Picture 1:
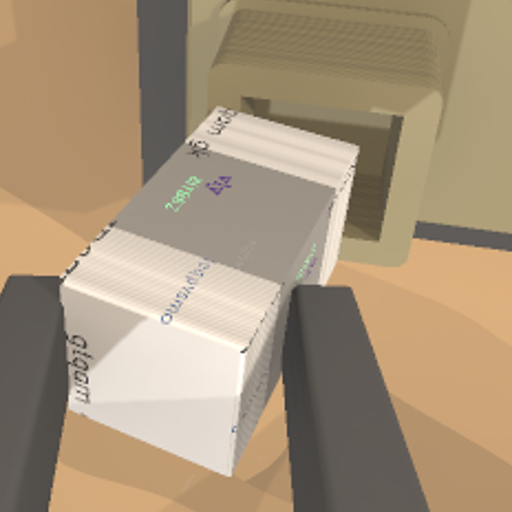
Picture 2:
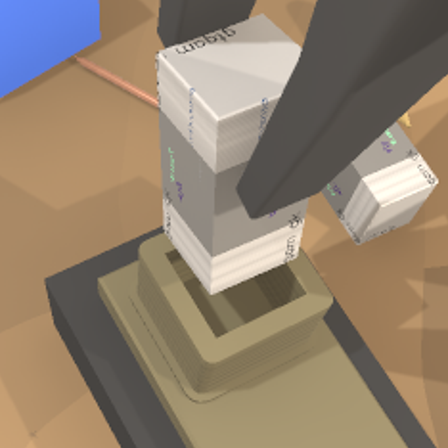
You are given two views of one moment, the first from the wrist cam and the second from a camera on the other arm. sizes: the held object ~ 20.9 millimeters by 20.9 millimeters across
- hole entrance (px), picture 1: [313, 172]
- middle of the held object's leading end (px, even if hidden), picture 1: [279, 185]
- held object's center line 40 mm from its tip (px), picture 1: [149, 379]
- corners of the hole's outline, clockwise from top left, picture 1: [241, 96], [404, 116], [379, 242], [234, 221]
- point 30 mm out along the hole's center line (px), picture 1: [292, 314]
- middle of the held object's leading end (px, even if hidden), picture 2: [229, 245]
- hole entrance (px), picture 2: [235, 273]
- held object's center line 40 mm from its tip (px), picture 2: [241, 66]
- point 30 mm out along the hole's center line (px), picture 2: [263, 186]
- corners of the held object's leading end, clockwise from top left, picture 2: [166, 233], [245, 201], [294, 258], [211, 294]
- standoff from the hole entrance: 4.5 mm
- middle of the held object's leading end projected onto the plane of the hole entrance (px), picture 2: [225, 257]
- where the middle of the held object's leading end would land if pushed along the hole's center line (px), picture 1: [283, 167]
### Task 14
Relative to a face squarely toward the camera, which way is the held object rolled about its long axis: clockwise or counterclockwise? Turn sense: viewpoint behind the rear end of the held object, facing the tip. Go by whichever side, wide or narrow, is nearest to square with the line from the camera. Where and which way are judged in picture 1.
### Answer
counterclockwise
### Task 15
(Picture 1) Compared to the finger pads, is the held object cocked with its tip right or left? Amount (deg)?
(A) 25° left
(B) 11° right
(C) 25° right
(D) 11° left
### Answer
C
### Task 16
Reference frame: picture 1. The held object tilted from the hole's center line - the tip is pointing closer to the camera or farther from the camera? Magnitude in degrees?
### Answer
0°
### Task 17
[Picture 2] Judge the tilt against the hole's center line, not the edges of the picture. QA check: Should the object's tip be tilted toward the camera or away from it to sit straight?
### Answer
The tip should be tilted 10° away from the camera.
